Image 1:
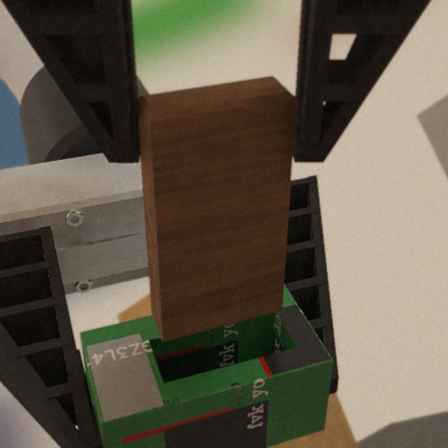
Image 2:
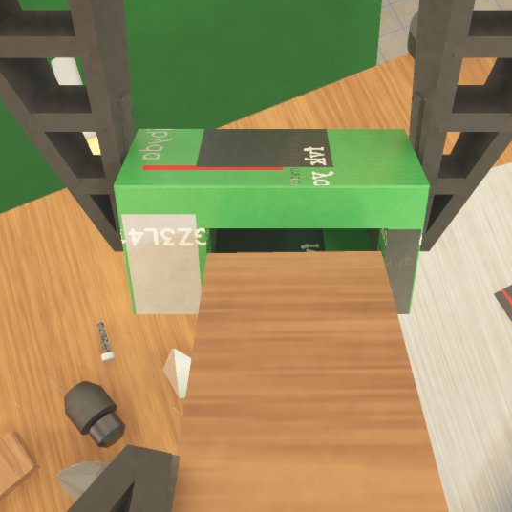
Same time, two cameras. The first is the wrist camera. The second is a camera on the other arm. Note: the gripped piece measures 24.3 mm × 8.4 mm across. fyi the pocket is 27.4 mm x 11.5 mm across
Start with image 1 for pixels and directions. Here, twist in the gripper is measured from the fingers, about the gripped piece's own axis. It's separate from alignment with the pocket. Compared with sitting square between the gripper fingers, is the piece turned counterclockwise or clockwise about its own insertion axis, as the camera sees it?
Counterclockwise
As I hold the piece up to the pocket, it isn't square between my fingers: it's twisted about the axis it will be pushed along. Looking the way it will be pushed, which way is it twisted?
Counterclockwise
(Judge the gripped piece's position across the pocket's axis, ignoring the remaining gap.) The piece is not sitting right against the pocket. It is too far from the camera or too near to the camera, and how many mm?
Too far from the camera, by 2 mm.
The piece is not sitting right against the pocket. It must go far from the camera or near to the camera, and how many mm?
Near to the camera, by 2 mm.
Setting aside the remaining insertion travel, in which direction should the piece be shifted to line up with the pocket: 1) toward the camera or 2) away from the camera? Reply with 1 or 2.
1
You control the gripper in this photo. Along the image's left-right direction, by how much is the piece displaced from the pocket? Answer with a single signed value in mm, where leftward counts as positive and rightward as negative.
+1 mm
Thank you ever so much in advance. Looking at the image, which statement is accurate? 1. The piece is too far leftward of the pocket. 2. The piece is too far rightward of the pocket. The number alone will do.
1
